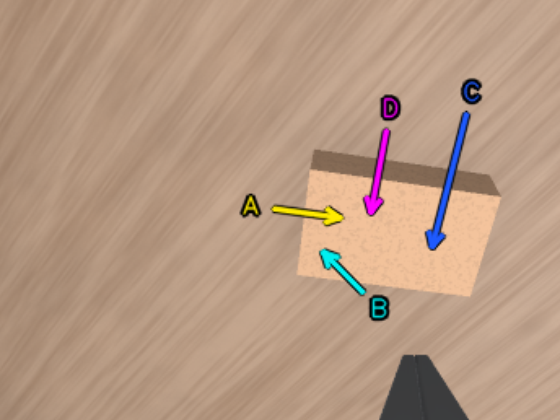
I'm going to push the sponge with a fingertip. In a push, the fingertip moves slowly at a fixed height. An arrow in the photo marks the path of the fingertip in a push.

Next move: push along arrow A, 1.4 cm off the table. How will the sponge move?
It slides along with almost no turn.

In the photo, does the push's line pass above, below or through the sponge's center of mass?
Through it

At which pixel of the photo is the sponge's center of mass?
(393, 224)

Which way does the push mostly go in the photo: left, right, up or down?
right

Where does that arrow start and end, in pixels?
From (274, 208) to (339, 217)
